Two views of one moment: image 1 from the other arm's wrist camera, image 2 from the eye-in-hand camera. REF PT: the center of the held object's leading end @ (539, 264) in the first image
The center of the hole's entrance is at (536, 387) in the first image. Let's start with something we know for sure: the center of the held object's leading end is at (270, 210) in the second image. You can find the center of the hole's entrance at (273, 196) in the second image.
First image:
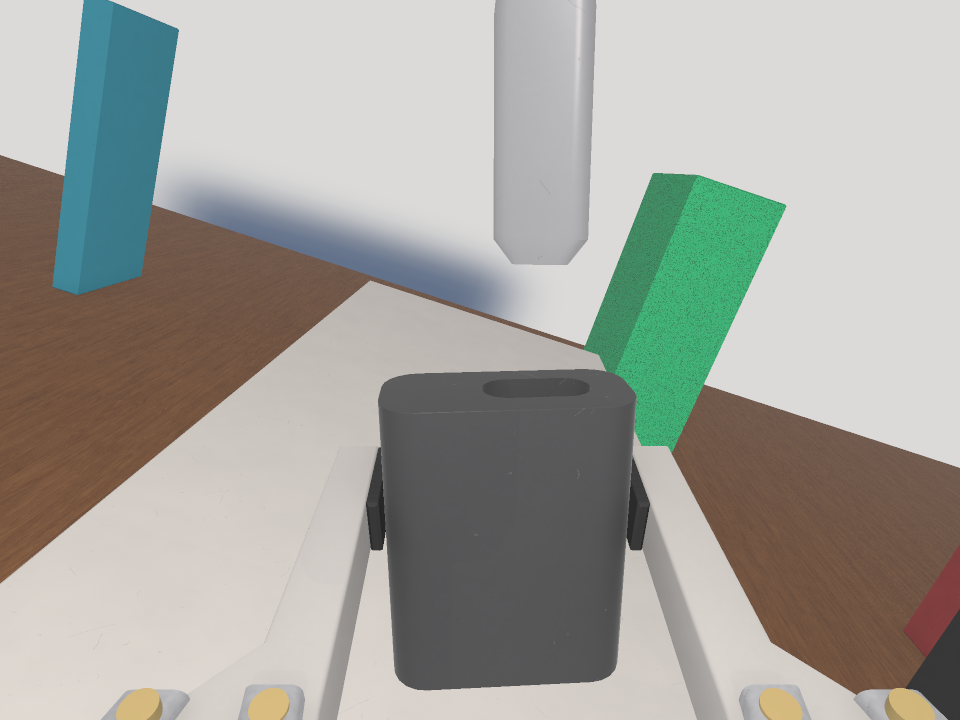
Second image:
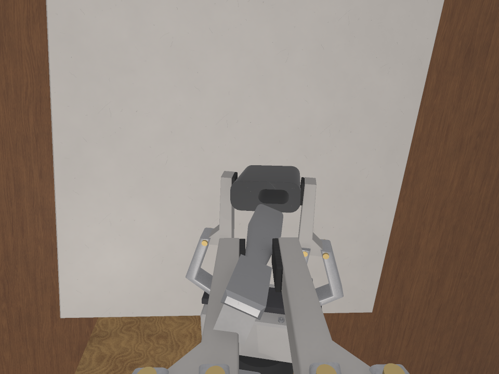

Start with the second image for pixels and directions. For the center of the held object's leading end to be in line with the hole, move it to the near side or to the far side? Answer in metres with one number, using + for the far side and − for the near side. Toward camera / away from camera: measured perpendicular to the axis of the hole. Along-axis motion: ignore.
-0.0019

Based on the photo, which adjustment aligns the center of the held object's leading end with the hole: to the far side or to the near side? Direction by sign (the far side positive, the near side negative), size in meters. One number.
-0.0019

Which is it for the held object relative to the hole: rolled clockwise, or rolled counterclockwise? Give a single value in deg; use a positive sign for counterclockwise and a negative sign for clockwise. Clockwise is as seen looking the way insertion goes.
-21.1

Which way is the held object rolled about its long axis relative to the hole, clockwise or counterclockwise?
Clockwise

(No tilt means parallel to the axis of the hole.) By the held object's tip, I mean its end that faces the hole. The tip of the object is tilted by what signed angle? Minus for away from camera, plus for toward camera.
-4.7°

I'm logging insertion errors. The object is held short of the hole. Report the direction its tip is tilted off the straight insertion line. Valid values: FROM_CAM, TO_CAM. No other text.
FROM_CAM

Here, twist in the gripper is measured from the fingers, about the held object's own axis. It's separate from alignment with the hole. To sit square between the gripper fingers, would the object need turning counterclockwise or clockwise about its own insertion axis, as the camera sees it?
Counterclockwise

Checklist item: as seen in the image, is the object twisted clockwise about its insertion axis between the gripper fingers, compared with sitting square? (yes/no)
Yes
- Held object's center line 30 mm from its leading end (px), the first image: (543, 66)
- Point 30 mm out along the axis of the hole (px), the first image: (539, 214)
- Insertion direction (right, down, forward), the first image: [0.01, 0.95, 0.30]
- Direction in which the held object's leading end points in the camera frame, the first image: [0.00, 0.98, 0.22]
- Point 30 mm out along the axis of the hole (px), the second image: (269, 211)
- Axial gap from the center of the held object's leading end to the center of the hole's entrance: 0.0223 m
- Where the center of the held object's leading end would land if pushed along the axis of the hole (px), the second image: (273, 199)
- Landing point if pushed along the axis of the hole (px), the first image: (536, 391)
